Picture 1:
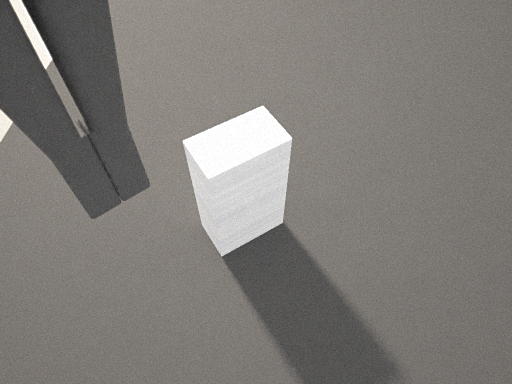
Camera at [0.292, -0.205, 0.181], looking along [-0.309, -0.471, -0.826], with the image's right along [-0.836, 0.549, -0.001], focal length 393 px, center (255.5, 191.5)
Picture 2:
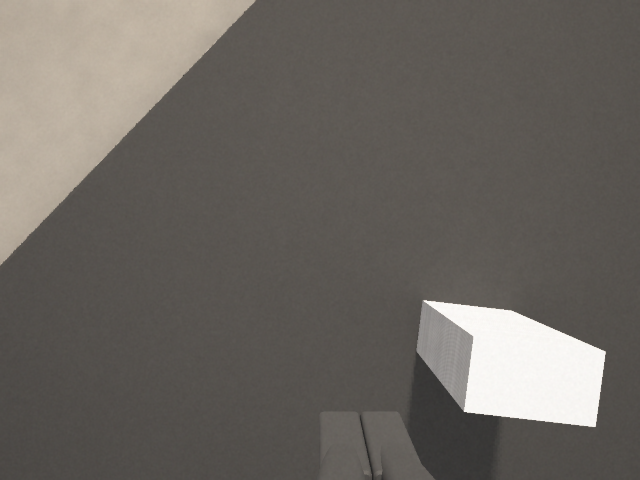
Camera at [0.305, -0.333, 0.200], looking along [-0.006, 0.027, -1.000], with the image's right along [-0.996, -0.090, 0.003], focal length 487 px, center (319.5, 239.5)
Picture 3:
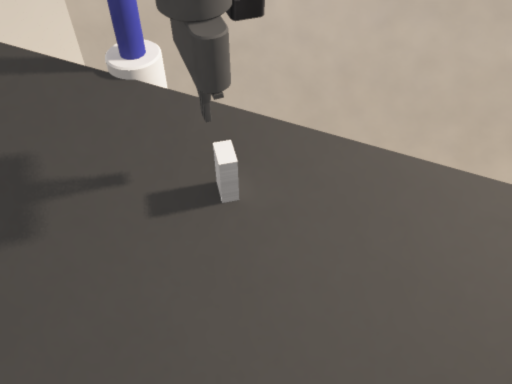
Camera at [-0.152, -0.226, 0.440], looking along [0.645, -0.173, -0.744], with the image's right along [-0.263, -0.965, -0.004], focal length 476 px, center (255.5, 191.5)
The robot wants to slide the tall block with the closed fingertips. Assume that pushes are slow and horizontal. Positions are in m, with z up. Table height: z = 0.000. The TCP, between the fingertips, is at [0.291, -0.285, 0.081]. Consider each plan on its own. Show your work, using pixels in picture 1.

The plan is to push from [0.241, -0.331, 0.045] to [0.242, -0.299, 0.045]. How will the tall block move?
Center of mass: [240, 188]
Path: [200, 122] to [234, 166]
The push is 0.045 m up, and the edge of the base is 0.011 m past the center of mass.
Tipping takes table friction over about 0.2, and most tables have more.
Answer: It starts to tip over.

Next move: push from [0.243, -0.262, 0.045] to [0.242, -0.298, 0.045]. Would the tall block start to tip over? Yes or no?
Center of mass: [240, 188]
Path: [282, 230] to [236, 169]
The push is 0.045 m up, and the edge of the base is 0.011 m past the center of mass.
Tipping takes table friction over about 0.2, and most tables have more.
Answer: Yes
